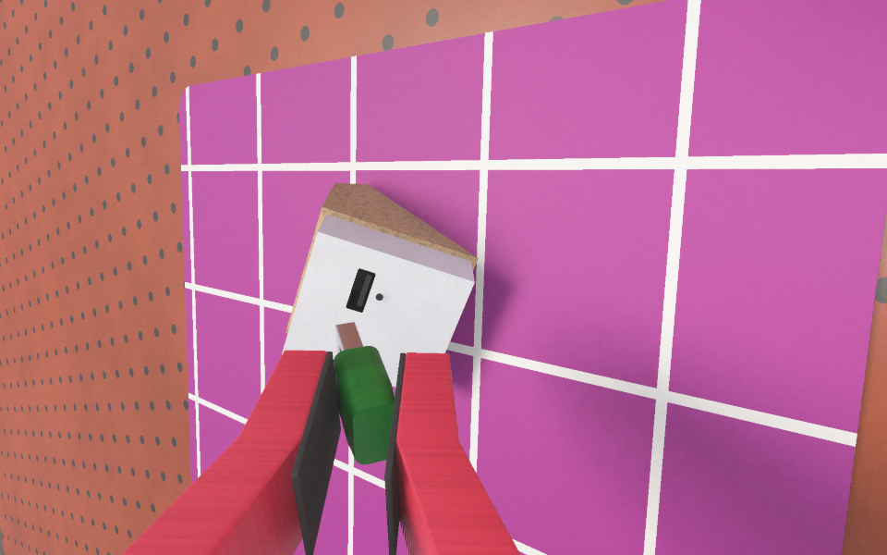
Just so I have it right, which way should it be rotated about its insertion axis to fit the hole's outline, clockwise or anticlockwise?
Clockwise
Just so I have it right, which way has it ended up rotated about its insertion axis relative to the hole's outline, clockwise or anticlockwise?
Anticlockwise
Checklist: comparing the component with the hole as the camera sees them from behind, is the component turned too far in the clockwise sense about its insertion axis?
No
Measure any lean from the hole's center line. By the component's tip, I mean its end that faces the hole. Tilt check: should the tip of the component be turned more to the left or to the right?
right
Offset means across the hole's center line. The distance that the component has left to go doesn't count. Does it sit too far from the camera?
Yes.
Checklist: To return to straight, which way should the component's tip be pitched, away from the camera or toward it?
The tip should be pitched 2° away from the camera.
